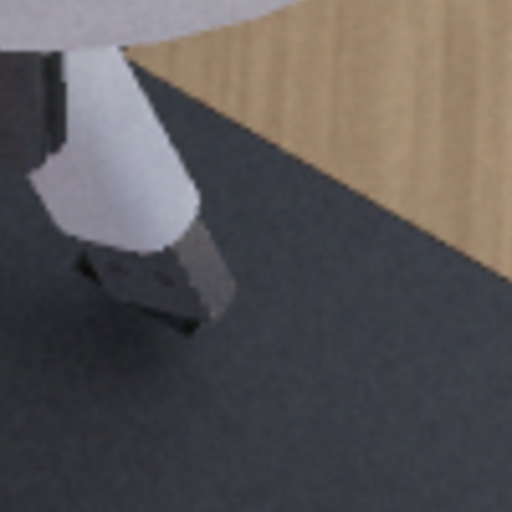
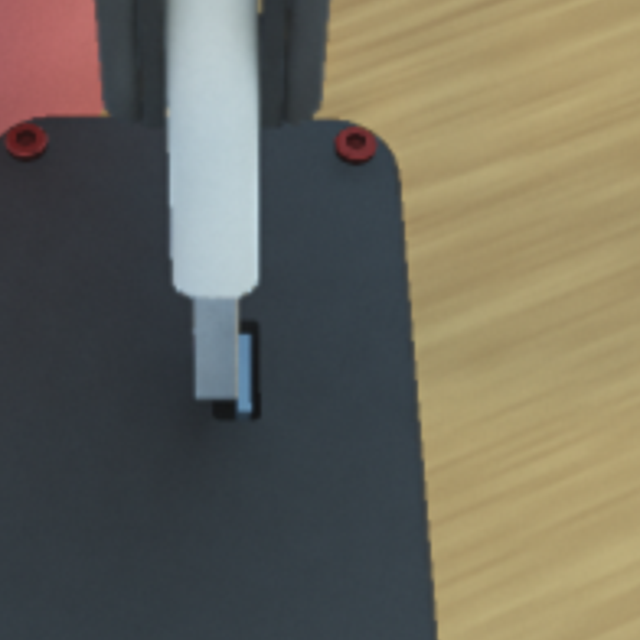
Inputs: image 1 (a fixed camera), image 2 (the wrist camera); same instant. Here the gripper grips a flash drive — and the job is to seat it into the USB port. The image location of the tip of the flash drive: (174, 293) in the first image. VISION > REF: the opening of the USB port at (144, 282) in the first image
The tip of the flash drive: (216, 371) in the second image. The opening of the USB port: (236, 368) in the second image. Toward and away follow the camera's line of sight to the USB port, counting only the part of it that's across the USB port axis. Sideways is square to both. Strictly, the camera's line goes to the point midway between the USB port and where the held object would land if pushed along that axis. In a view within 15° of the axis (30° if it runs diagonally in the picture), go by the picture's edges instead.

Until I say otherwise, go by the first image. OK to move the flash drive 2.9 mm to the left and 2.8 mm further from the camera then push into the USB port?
No. Swing the flash drive's upper end 33 degrees to the right and 4 degrees nearer to the camera, pivoting on its tip. Then make that move, and push it straight in.

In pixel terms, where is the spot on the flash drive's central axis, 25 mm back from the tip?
(75, 118)

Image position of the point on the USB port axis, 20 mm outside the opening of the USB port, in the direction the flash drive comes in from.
(180, 186)

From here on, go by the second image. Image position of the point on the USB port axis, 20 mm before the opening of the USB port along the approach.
(242, 275)

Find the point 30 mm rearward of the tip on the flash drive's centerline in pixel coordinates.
(212, 102)

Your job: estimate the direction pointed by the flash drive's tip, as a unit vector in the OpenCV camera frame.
[0.01, 0.88, 0.47]

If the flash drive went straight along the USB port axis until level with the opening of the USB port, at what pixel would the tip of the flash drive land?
(215, 395)

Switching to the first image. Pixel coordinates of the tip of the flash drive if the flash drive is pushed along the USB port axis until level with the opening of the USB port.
(164, 319)
